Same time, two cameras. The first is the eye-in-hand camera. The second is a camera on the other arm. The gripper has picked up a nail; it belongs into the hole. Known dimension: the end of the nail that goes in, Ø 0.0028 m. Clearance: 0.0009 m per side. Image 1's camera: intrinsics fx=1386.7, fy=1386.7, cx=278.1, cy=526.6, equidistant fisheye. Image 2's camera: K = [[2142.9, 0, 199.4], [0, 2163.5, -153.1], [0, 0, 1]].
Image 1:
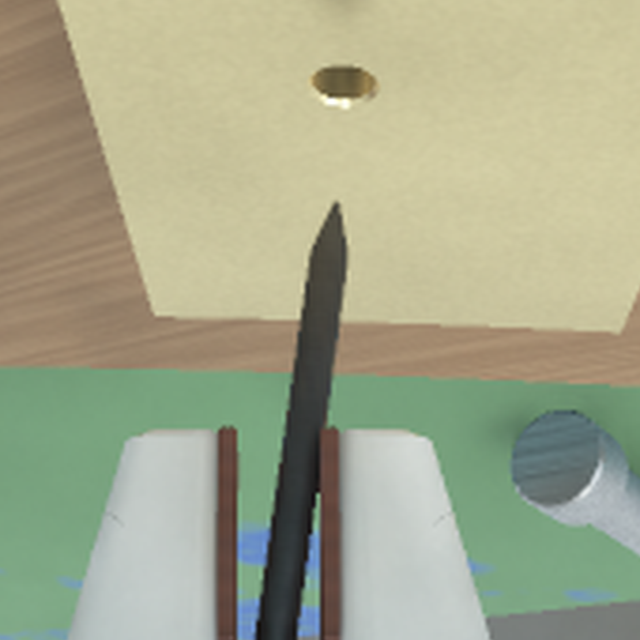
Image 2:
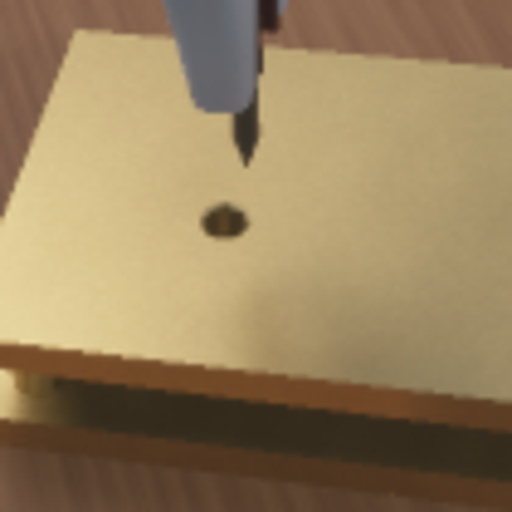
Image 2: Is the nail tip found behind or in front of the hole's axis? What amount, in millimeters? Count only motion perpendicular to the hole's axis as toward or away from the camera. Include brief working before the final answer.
Image 2: tip at [246, 165], hole at [225, 220]
Image 1: tip at [336, 202], hole at [343, 86]
Let g be the gap along the axis, d the offset away from image 2's camera, and s the offset to the right in image 2
s ≈ 2.6 mm
In image 2 it looks 5.3 mm out along the axis: 0.71 g + 0.7 d - 0.01 s = 5.3
In image 1 it looks 8.4 mm out along the axis: 0.82 g - 0.15 d + 0.55 s = 8.4
Solving: g = 8.3 mm, d = -0.9 mm
Answer: In front, 0.9 mm
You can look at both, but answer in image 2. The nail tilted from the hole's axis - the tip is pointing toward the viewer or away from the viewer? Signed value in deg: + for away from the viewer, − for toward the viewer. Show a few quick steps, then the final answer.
Tip at [246, 165]
10 mm back along its center line: [244, 96]
If it were straight, that would be at [241, 90]
The difference has a component of 6.6 px toward the viewer
At about 6.83 px/mm, that's 6.6 / 6.83 = 1.0 mm
Its rear end leans asin(1.0 / 10) = 6° that way, so its tip points away from the viewer
Answer: 6
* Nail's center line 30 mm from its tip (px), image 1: [279, 610]
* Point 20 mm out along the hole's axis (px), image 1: [333, 332]
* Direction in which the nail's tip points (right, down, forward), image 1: [0.14, -0.96, 0.23]
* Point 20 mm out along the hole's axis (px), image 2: [214, 73]
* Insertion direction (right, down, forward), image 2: [0.06, 0.82, 0.57]
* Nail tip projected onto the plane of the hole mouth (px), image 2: [250, 225]
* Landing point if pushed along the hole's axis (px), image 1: [340, 106]
